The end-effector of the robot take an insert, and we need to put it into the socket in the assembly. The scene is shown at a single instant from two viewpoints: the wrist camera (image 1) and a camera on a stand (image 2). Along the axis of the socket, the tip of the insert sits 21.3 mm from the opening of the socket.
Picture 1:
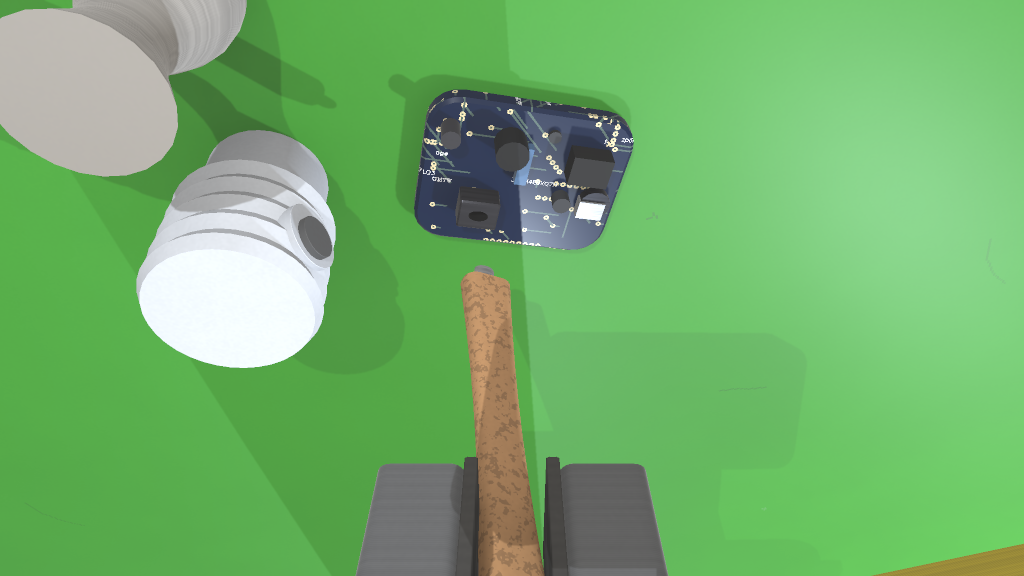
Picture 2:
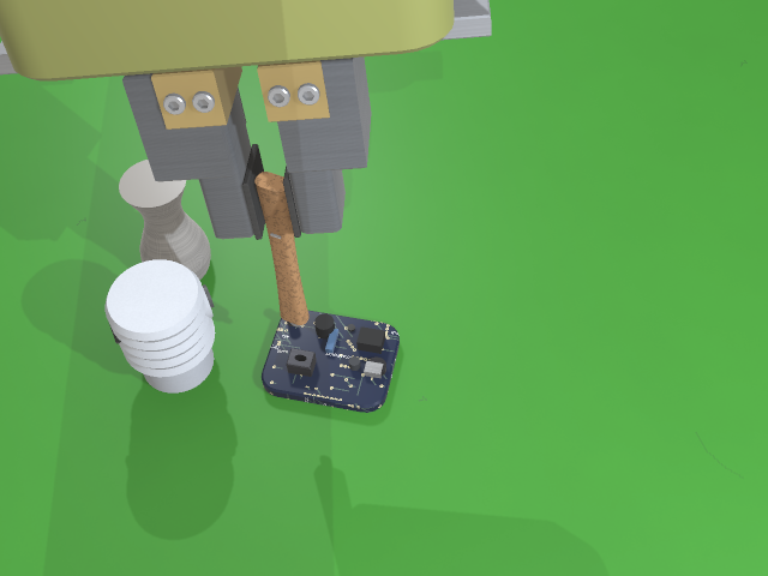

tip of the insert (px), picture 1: [484, 269]
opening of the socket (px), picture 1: [478, 216]
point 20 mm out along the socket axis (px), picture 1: [482, 271]
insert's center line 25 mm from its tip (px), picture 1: [491, 355]
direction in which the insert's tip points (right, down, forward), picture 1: [-0.09, -0.68, 0.73]
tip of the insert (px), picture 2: [296, 323]
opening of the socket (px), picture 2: [300, 358]
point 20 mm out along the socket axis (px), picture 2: [295, 329]
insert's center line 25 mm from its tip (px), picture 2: [289, 283]
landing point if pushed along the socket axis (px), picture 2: [301, 354]
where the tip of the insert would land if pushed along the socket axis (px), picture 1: [479, 211]
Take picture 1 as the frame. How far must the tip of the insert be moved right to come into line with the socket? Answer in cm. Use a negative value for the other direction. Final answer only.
-0.04
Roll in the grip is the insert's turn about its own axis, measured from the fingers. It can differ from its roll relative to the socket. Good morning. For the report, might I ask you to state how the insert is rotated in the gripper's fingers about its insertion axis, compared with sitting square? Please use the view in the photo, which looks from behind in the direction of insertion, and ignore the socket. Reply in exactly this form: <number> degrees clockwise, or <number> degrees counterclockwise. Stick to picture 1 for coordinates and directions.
24 degrees clockwise
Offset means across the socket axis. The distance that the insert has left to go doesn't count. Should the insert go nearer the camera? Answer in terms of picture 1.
No
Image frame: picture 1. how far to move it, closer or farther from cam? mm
farther, 1.5 mm
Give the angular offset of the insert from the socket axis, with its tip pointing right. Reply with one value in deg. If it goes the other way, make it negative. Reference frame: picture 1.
0
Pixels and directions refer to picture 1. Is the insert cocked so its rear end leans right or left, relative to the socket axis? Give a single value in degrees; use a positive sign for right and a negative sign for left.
0
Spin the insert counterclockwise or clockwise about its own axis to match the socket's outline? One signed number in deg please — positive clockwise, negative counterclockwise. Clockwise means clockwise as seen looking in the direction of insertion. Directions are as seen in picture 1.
-13
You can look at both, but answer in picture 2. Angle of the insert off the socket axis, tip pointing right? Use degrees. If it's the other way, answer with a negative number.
0
